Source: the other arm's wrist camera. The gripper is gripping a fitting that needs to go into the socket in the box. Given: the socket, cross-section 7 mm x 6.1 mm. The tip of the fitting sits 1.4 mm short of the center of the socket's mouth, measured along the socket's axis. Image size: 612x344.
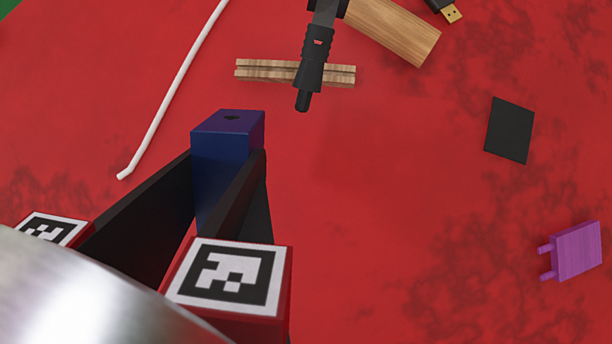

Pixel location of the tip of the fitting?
[301, 110]
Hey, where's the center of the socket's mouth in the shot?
[232, 117]
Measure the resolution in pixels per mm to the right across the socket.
2.8
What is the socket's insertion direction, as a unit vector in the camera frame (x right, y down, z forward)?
[-0.06, 0.93, 0.36]
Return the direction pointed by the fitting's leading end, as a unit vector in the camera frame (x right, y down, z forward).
[-0.23, 0.88, 0.41]
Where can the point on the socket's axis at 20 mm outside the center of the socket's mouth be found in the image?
[232, 61]
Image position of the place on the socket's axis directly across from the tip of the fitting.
[232, 113]
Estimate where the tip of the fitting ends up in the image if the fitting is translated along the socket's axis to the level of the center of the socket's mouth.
[300, 114]
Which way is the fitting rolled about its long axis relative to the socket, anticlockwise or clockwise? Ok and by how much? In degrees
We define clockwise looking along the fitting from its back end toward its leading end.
Unclear from this view: somewhere between 11 deg clockwise and 17 deg anticlockwise. I'd look again from closer, or from another side.
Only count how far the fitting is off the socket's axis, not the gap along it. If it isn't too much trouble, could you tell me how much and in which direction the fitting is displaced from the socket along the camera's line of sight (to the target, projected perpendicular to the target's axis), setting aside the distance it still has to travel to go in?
8.6 mm away from the camera
